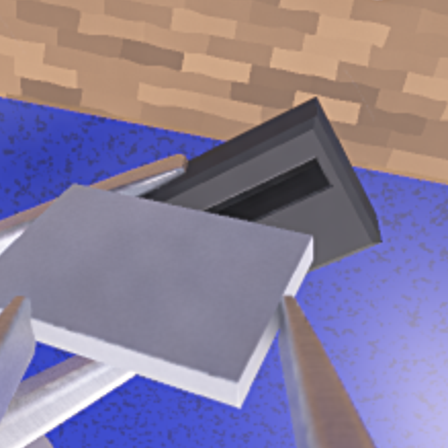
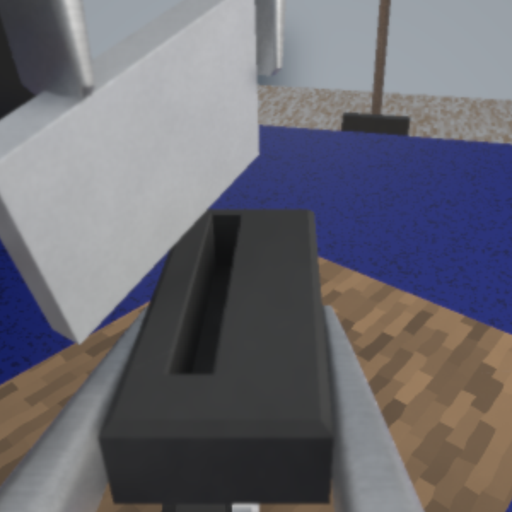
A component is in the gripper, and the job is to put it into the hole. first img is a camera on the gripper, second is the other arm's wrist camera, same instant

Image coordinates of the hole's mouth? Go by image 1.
[210, 224]
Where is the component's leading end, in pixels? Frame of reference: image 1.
[186, 218]
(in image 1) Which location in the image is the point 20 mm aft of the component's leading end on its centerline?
[140, 278]
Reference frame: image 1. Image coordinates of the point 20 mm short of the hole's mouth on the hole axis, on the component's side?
[196, 269]
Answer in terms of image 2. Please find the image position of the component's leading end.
[170, 229]
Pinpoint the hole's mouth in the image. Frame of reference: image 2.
[212, 274]
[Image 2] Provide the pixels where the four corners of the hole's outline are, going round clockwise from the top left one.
[212, 213], [240, 213], [212, 371], [167, 371]
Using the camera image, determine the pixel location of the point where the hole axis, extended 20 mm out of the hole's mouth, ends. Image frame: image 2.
[204, 184]
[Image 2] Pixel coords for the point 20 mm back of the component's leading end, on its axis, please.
[153, 150]
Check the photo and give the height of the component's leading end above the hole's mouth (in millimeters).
10.5
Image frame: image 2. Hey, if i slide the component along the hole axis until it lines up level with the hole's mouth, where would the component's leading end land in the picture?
[175, 274]
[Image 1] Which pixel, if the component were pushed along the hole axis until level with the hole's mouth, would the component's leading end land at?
[193, 198]
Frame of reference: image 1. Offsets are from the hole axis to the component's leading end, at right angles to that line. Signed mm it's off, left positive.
5.4 mm
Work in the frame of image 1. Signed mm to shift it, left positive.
-5.4 mm
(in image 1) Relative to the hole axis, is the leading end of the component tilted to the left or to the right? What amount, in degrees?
13 degrees right
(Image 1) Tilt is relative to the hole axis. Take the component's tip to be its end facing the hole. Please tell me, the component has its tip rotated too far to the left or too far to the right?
Too far to the right.
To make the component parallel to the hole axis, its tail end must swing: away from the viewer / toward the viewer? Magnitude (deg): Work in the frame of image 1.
16 degrees toward
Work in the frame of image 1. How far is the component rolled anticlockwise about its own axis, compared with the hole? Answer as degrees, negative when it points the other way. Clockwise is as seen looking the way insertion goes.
-29
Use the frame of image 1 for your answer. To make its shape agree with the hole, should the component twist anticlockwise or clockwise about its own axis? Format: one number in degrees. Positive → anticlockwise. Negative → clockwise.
29
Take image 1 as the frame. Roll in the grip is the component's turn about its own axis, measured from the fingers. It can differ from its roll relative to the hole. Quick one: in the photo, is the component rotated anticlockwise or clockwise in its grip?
It's rotated anticlockwise in its grip.
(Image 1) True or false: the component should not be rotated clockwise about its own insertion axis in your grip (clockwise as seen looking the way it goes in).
False
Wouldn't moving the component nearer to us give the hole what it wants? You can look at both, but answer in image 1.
No
